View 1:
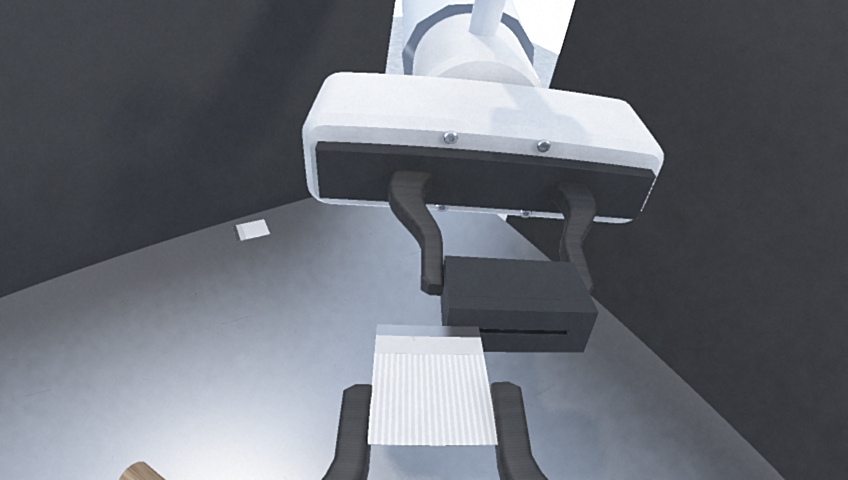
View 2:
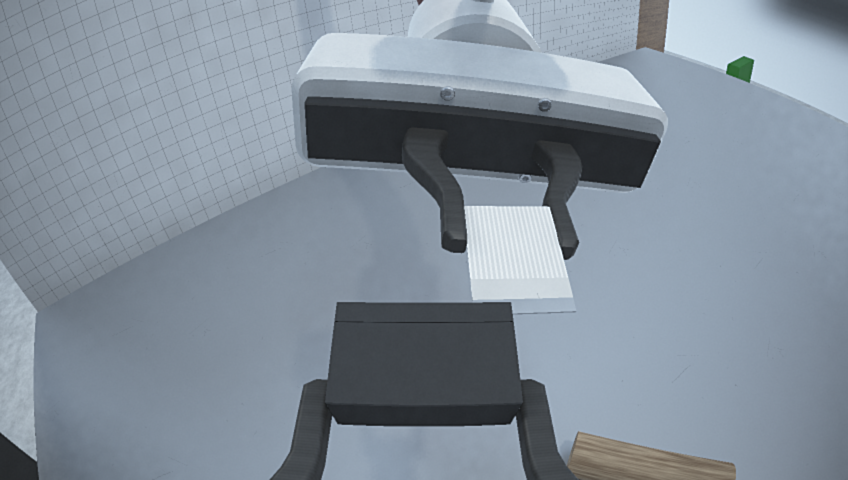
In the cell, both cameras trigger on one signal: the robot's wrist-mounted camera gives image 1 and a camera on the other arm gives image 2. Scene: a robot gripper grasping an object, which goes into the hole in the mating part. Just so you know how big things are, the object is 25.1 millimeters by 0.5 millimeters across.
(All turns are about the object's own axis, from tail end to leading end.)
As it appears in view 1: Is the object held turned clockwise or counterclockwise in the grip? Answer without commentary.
clockwise
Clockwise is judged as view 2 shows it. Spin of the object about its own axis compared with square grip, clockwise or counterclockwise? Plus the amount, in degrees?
4.4 deg counterclockwise
